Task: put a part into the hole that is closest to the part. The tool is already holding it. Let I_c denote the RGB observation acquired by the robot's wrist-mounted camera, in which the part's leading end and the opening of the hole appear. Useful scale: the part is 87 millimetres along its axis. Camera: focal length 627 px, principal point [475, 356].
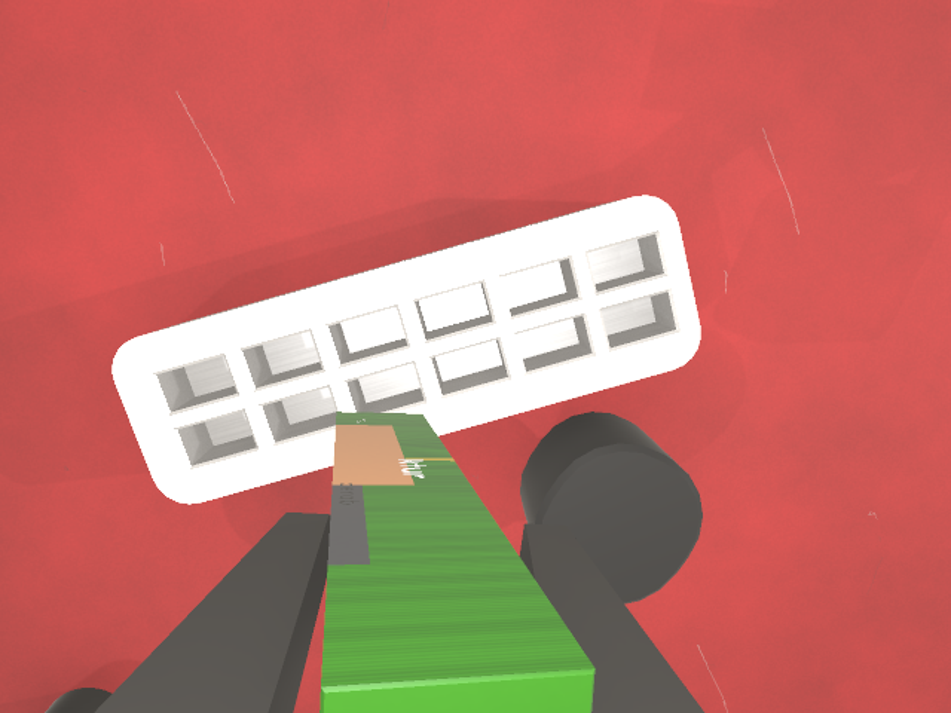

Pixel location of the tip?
[379, 434]
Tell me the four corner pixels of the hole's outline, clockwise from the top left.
[345, 382], [412, 363], [424, 401], [358, 419]
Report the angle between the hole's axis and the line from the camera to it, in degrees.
15
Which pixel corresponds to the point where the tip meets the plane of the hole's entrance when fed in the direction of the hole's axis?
[396, 384]
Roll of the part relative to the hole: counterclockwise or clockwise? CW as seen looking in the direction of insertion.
clockwise
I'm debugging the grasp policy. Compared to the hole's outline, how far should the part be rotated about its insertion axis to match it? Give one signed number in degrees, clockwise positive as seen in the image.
-20°
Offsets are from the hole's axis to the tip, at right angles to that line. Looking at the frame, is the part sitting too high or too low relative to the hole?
Too high
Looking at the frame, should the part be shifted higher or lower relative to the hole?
Lower
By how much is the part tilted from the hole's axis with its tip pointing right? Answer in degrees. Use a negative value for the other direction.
-9
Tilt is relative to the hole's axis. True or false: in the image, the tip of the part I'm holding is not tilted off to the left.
False
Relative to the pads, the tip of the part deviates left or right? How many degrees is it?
9° left
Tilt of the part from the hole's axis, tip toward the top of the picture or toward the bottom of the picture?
down
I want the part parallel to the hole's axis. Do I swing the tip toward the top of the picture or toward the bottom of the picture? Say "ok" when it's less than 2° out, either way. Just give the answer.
up
